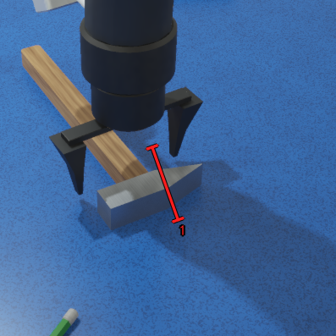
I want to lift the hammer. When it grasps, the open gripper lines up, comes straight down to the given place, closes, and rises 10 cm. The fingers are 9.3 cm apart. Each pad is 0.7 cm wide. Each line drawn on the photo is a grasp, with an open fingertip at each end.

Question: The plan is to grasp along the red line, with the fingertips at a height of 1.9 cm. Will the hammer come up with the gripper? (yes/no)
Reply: yes
